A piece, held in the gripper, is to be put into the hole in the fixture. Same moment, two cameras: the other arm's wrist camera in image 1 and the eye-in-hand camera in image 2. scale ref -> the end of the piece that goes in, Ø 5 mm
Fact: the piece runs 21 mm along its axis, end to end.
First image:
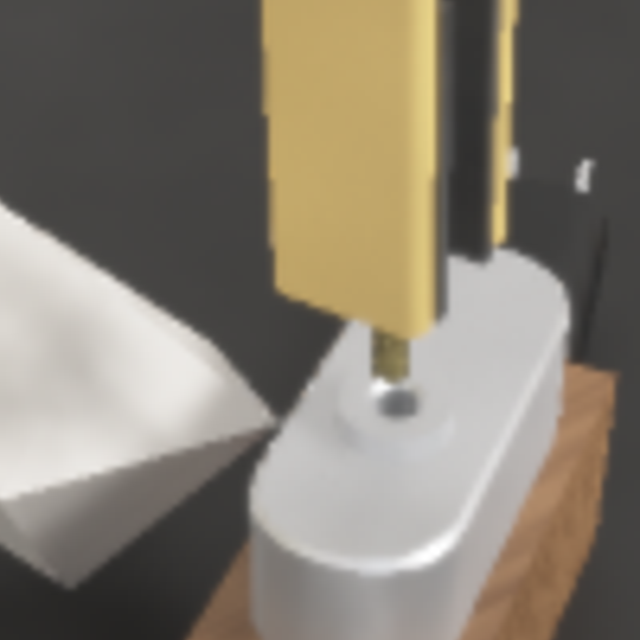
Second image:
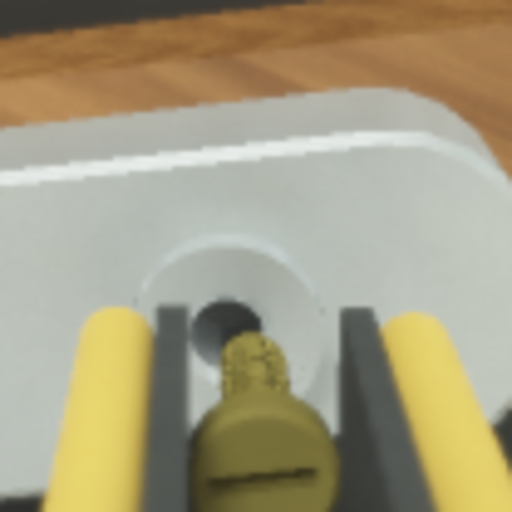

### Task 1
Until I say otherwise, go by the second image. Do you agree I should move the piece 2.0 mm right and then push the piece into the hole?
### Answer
Not yet. That move goes the wrong way. Shift the piece 2.0 mm left. Then push it straight in.
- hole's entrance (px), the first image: [396, 398]
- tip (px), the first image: [390, 371]
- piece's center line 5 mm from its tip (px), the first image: [390, 341]
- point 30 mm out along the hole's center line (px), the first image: [406, 207]
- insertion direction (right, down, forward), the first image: [-0.01, 0.76, 0.65]
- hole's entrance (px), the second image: [227, 338]
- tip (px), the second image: [252, 364]
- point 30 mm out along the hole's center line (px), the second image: [218, 489]
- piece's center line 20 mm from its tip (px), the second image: [262, 473]
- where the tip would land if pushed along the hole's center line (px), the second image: [253, 339]
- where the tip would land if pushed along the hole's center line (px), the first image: [388, 407]
